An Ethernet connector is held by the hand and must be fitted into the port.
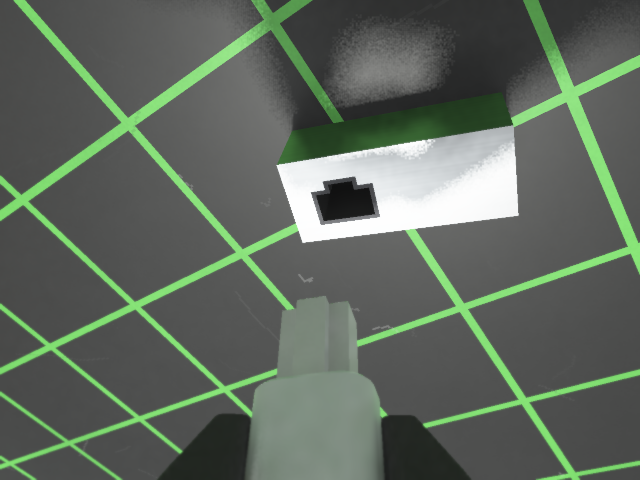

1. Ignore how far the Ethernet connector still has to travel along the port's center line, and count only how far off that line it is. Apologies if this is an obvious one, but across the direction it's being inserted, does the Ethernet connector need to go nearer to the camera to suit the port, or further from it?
nearer
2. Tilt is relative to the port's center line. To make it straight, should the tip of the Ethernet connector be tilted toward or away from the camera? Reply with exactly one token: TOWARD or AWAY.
AWAY
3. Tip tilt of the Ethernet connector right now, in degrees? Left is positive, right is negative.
+8.3°
